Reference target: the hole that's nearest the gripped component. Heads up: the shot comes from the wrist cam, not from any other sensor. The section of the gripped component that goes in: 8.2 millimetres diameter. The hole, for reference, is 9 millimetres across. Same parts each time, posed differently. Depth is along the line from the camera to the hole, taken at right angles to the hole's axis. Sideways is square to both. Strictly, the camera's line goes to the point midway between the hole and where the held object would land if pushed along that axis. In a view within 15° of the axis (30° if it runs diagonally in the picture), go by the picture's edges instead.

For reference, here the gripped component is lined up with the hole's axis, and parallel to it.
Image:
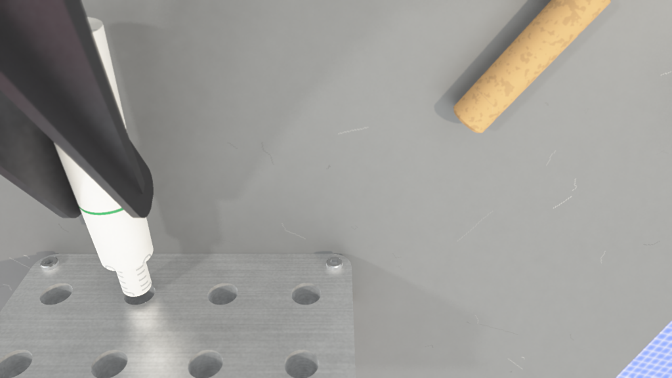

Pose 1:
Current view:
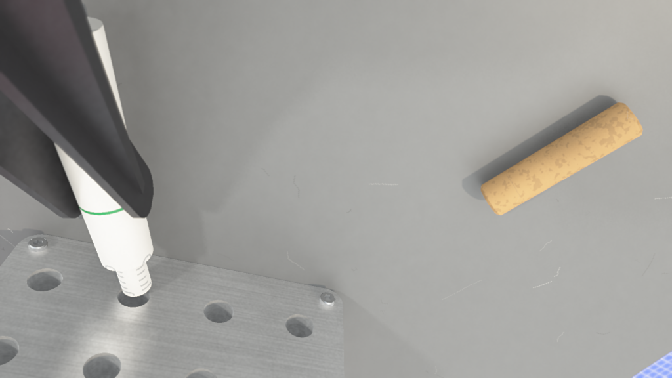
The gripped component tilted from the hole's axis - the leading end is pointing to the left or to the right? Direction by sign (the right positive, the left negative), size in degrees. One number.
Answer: 15
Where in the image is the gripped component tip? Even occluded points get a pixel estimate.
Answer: (137, 286)

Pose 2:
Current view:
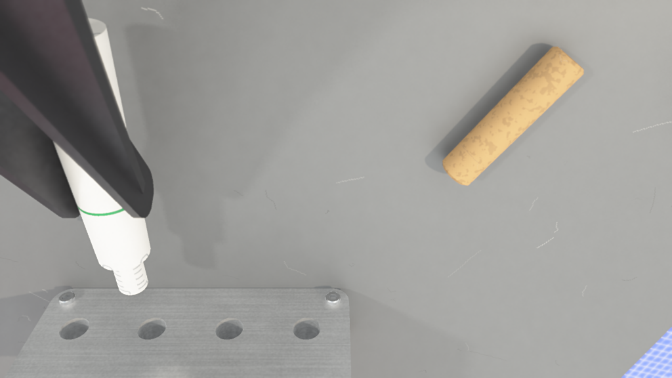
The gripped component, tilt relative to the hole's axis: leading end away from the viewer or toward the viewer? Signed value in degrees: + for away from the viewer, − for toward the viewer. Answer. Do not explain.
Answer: 2
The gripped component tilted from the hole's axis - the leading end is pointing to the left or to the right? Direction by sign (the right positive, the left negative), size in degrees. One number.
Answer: -1
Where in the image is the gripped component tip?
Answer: (133, 285)

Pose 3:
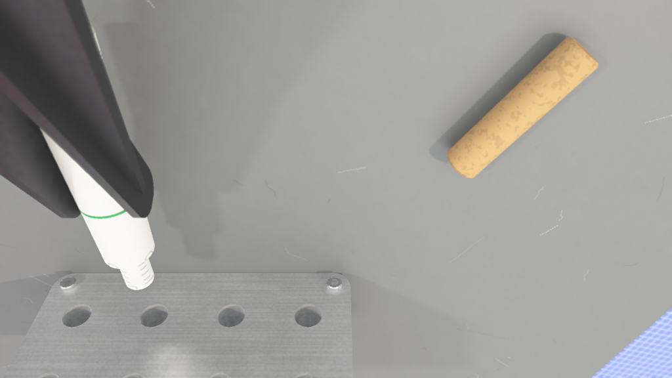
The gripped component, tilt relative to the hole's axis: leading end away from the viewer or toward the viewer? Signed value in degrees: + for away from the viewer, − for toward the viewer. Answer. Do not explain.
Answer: 1
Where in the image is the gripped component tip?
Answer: (140, 279)

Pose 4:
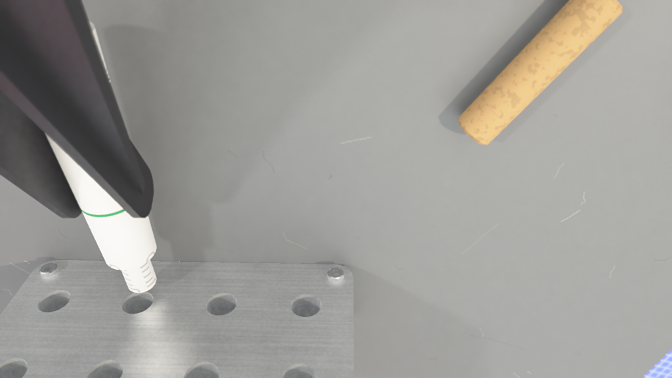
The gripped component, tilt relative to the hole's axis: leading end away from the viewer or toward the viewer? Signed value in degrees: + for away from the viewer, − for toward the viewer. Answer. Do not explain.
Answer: 3
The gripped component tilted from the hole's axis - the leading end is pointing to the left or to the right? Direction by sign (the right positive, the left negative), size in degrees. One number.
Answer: 3
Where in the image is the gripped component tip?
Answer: (142, 282)
